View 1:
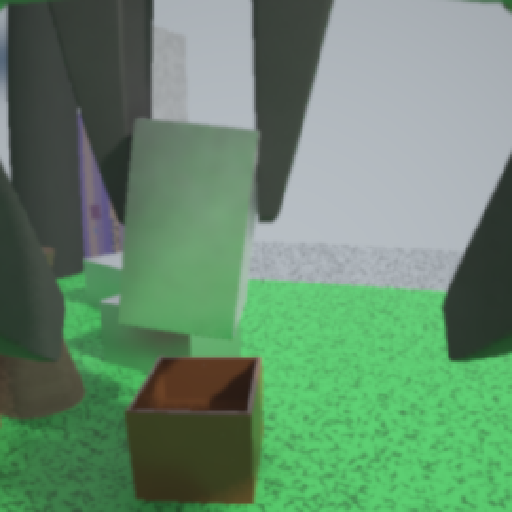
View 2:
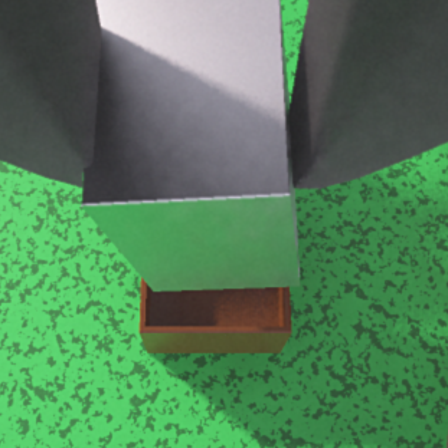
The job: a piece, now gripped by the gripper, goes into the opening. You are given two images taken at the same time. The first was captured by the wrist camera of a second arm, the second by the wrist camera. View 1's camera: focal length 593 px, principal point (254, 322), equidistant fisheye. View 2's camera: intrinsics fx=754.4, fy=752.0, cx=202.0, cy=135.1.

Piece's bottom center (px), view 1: (188, 311)
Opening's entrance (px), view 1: (199, 381)
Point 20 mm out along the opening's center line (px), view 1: (195, 313)
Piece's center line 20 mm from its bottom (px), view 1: (195, 237)
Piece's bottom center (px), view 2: (224, 199)
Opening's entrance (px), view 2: (214, 239)
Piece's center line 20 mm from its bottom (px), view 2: (211, 160)
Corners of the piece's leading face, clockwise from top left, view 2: (158, 122), (290, 114), (300, 286), (153, 291)
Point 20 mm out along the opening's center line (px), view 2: (216, 210)
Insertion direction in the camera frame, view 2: [0.00, 0.42, 0.91]
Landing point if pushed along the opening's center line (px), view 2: (222, 231)
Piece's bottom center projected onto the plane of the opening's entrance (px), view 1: (192, 384)
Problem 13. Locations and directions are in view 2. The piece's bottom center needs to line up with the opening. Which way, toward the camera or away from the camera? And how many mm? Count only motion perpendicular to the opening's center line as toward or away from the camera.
2.1 mm toward
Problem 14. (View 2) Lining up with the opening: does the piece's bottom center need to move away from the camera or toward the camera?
Toward
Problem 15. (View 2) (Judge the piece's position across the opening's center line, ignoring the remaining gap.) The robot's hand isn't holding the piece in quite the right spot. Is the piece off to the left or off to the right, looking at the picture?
It's off to the right.
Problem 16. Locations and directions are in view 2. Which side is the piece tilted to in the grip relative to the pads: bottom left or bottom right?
Right
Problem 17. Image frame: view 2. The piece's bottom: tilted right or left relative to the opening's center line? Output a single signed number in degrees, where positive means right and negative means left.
8
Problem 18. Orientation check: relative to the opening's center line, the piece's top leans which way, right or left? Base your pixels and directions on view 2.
Left
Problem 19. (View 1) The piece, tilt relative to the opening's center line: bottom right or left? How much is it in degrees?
8 degrees left
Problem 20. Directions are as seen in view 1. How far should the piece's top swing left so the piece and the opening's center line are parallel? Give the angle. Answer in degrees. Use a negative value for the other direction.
8
